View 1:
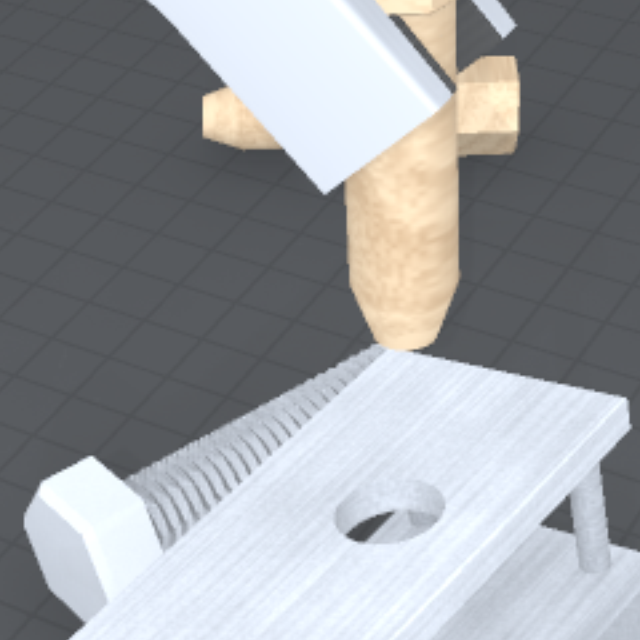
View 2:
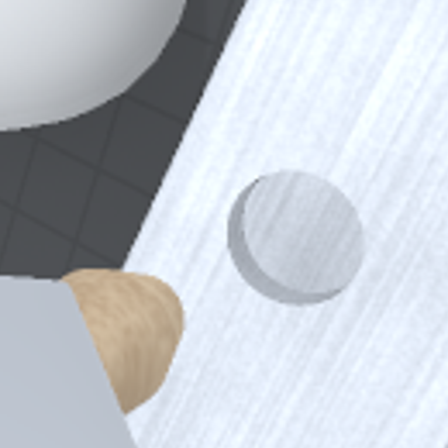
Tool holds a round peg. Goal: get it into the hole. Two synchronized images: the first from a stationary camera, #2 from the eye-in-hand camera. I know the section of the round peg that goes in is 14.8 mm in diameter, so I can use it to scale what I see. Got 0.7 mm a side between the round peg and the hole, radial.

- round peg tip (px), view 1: (405, 334)
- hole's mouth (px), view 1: (389, 510)
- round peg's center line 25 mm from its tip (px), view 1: (400, 170)
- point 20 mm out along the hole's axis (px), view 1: (367, 397)
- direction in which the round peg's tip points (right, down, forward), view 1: [0.12, 0.82, 0.56]
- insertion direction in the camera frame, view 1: [0.25, 0.80, 0.55]
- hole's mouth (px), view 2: (293, 238)
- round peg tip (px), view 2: (147, 313)
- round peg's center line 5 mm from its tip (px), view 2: (123, 327)
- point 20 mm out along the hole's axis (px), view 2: (235, 281)
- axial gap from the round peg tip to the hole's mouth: 28.7 mm
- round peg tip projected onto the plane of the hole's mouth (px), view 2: (240, 250)
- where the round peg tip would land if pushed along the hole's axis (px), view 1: (435, 501)
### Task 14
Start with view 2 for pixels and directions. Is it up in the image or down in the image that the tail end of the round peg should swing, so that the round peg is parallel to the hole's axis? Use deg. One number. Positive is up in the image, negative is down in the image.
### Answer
+3
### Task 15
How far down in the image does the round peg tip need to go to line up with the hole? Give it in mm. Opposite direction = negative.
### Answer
-2.3
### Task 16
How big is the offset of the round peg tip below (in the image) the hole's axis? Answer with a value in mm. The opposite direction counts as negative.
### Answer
+2.3
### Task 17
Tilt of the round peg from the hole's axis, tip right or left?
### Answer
right
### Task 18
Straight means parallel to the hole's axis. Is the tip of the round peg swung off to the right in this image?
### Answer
Yes.
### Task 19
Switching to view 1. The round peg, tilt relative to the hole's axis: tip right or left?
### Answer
left
